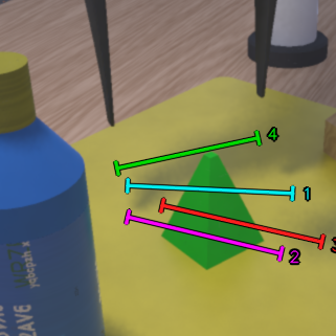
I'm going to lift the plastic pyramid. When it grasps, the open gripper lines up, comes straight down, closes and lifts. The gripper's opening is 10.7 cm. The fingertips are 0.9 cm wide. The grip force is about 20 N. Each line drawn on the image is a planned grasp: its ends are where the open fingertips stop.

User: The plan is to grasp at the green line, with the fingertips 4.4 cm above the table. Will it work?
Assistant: No
